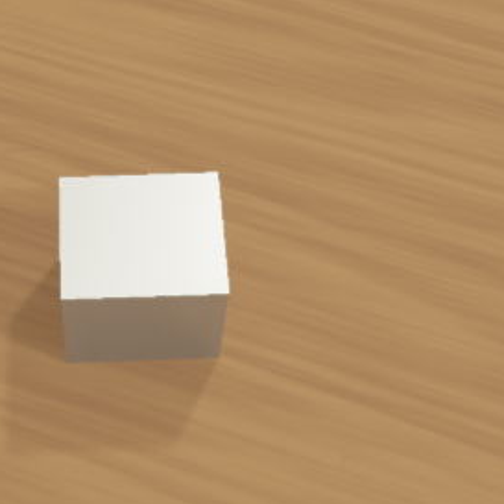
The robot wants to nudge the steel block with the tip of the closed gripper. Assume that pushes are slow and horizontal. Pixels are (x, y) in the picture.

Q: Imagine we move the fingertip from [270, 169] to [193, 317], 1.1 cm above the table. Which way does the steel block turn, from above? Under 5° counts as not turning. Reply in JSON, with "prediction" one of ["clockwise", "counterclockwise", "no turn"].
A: {"prediction": "clockwise"}

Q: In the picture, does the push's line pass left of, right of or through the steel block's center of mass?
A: Right of it

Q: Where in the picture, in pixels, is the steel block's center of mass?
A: [140, 269]

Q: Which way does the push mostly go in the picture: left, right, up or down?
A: down
